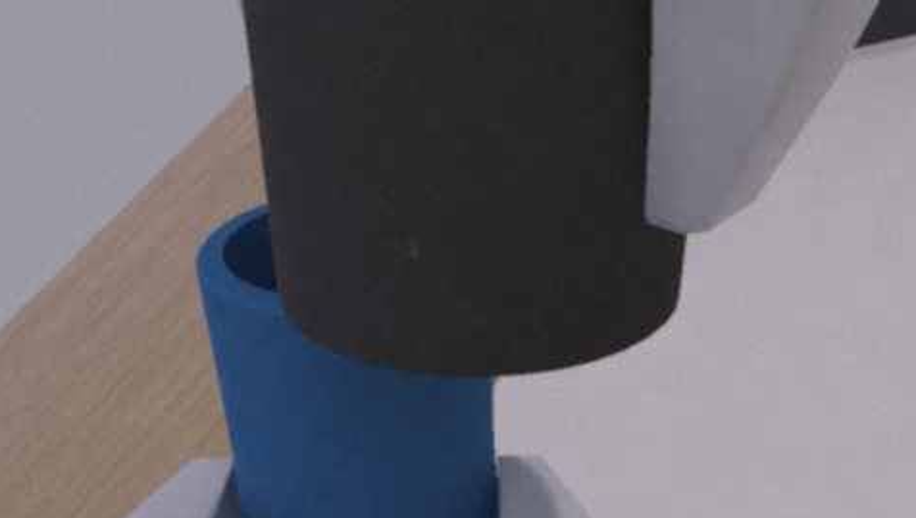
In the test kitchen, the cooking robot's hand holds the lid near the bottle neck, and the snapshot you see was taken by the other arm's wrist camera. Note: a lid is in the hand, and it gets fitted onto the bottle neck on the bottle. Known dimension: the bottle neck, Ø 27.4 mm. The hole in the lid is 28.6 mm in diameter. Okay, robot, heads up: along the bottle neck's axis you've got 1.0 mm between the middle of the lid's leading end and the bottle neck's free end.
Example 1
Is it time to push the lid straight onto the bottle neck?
No. Tilt the lid's tail end 3° closer to the camera, pivoting on its leading end. Shift the lid 11 mm left and 12 mm farther from the camera. Then slide it straight on.
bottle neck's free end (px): [345, 242]
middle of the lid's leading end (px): [479, 284]
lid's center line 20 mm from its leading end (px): [478, 23]
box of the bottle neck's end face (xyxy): [201, 189, 485, 308]
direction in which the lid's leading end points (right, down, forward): [0.01, 0.83, 0.55]
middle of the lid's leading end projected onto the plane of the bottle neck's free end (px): [479, 295]
